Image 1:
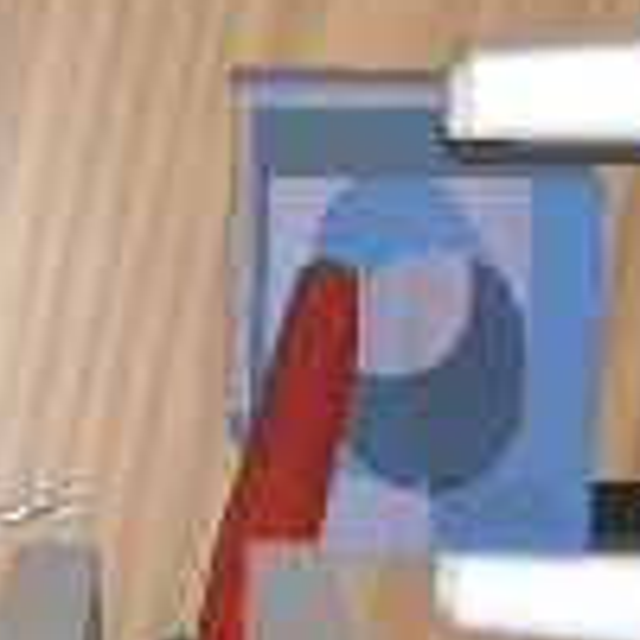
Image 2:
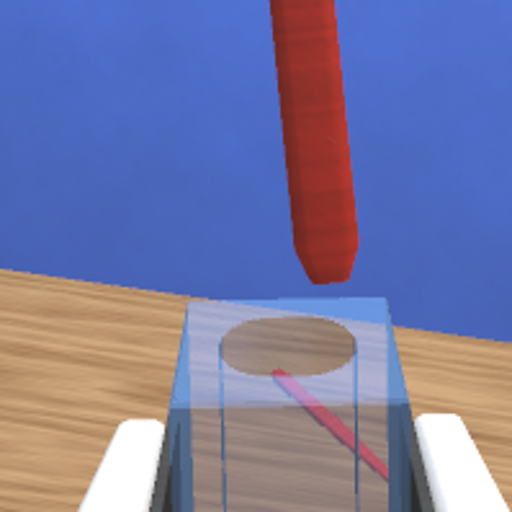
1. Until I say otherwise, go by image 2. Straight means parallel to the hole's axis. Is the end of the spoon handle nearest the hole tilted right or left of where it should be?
right

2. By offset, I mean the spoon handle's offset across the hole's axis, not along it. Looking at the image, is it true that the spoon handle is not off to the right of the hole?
No

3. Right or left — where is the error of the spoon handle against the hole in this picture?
Right

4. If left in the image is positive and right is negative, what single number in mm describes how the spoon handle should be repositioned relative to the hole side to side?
+5.2 mm

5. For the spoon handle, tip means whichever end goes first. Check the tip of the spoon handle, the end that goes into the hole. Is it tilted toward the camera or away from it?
Toward the camera

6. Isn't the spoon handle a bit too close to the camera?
No

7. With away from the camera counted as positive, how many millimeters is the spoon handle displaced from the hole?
7.0 mm

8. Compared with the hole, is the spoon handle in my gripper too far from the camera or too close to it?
It's too far from the camera.
